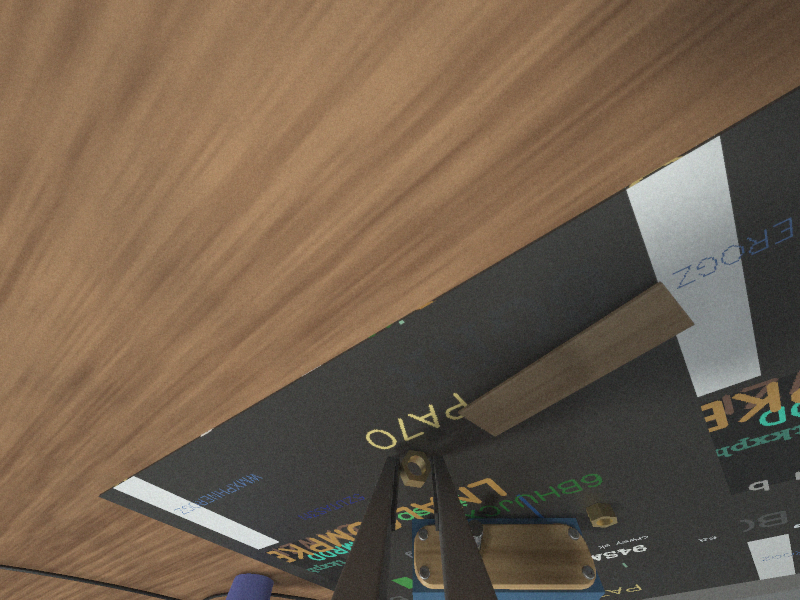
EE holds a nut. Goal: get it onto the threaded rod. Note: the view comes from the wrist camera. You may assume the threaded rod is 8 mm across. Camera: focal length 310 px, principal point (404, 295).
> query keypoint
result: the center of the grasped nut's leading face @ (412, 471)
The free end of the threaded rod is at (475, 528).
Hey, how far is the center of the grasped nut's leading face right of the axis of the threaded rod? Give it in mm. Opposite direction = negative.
-31
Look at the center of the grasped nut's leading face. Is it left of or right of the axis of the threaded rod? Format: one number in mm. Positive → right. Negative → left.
-31
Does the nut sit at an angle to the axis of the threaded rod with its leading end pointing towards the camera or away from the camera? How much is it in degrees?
away, 2.5 degrees
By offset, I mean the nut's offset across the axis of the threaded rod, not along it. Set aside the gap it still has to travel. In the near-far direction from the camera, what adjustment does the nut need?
Move it nearer the camera.
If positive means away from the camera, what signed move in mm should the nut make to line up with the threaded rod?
-4 mm
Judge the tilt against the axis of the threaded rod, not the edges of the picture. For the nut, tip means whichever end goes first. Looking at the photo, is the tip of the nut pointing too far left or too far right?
It's pointing too far left.
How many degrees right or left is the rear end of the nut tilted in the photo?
19.5° right.
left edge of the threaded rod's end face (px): (467, 526)
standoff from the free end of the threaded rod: 36 mm
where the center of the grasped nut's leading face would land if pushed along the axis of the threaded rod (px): (414, 508)
